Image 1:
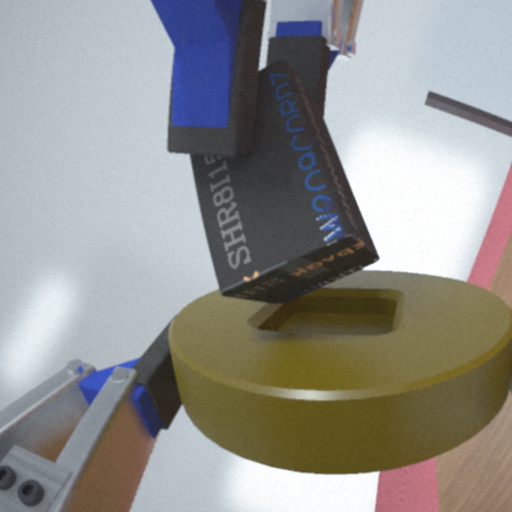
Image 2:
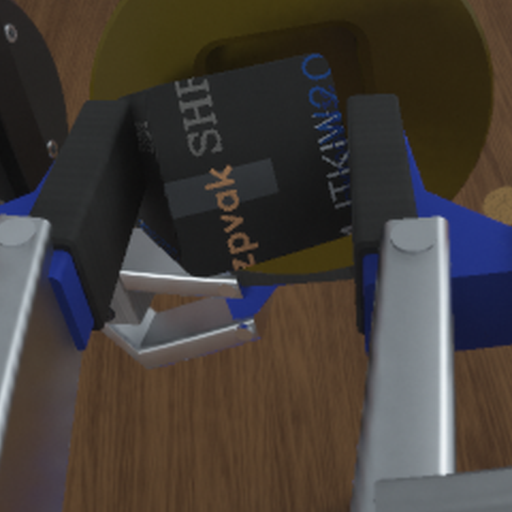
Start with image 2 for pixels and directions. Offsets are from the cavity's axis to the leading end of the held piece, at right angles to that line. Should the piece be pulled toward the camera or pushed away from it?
pulled
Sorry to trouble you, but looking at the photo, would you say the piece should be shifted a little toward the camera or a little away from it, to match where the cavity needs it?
toward
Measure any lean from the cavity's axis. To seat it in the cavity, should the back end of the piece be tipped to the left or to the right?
left
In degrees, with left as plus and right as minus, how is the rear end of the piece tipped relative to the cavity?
-16°
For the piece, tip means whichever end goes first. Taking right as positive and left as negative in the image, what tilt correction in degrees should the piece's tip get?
16°
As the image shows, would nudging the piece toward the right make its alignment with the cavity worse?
No
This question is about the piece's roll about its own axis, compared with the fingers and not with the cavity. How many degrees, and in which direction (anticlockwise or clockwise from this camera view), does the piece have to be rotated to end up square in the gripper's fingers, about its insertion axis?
12°, clockwise
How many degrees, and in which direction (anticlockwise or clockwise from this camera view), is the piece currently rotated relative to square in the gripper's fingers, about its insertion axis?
12°, anticlockwise
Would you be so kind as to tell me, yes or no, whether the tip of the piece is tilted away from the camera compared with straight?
Yes
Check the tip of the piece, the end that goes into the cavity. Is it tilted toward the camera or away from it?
Away from it
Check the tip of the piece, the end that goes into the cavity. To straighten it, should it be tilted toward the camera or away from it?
Toward the camera
